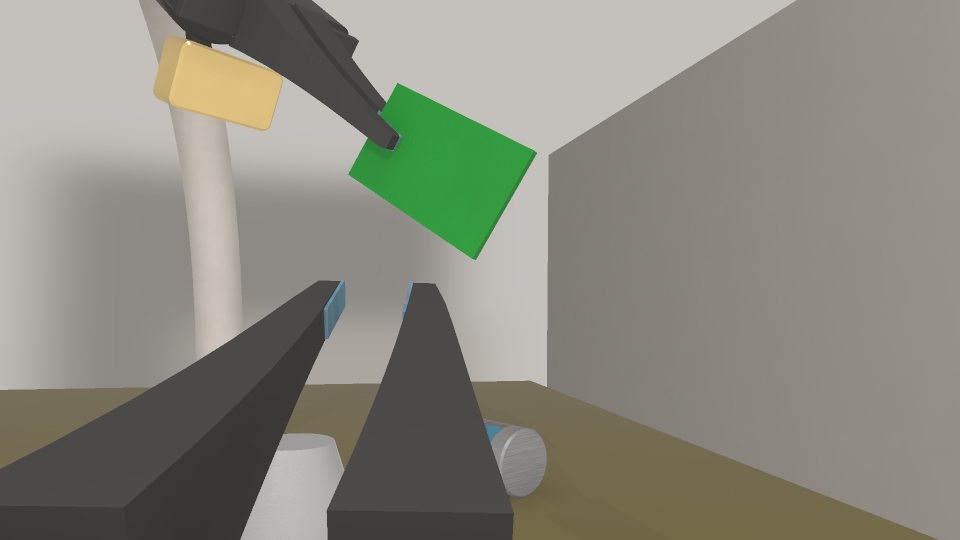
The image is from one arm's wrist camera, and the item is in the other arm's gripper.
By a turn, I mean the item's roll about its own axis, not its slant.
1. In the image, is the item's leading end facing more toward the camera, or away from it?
toward
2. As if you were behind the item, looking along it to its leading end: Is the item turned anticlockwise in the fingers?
yes
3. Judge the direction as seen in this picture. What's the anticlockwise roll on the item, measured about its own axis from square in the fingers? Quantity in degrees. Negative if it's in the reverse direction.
-10
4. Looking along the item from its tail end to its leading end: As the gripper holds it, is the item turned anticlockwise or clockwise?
anticlockwise
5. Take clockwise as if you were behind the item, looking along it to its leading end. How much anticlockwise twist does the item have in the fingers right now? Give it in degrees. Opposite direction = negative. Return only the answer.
10
